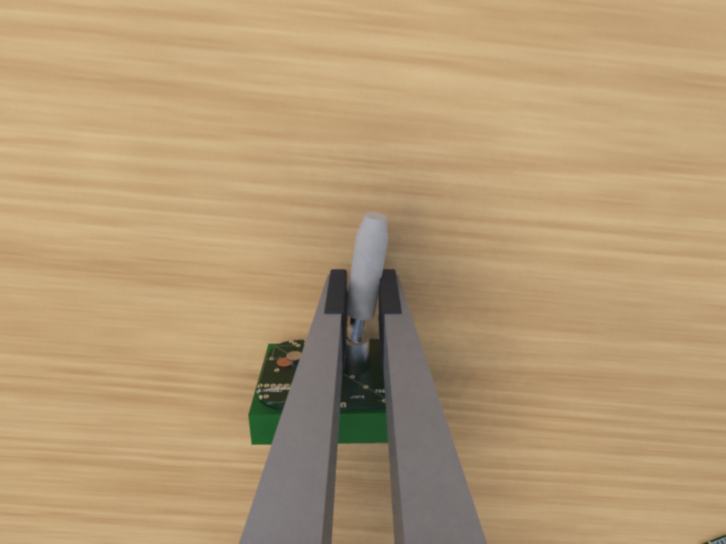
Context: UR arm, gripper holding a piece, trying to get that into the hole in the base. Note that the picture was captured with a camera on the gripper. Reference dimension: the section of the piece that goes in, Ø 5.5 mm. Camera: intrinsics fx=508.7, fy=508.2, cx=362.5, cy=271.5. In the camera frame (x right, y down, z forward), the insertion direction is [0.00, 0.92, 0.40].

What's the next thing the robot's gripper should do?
Tilt the piece's back end 8.0 degrees left and 4.1 degrees away from the camera, pivoting on its leading end. Move the piece 5.6 mm away from the camera. Then push it straight in.
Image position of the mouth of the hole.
[355, 337]
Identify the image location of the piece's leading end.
[355, 339]
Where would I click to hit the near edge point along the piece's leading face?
[355, 342]
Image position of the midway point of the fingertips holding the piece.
[363, 295]
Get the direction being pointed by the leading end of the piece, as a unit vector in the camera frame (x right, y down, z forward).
[-0.14, 0.88, 0.46]
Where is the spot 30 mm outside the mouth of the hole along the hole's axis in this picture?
[354, 258]
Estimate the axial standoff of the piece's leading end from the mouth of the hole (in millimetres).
2.8 mm
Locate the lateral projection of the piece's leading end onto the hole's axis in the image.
[355, 330]
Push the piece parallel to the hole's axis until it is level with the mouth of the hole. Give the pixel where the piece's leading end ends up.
[355, 346]
